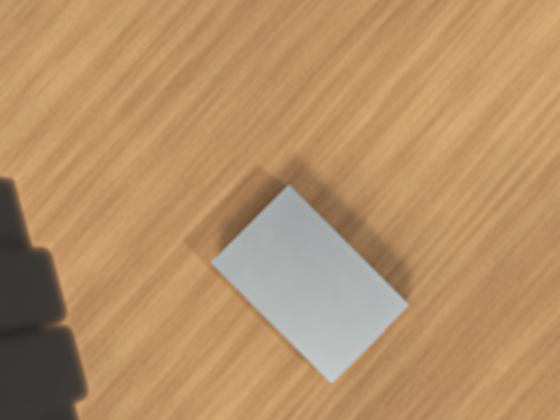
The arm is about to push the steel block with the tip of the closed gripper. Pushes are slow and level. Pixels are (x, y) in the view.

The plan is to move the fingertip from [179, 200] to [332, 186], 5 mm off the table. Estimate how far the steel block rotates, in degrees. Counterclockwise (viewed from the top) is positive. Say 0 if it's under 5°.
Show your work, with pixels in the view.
In the view, it goes mostly right.
The center of mass is at [311, 283].
The push's line passes above the center of mass.
Pushing right, above the center of mass, turns it clockwise.
Answer: -29
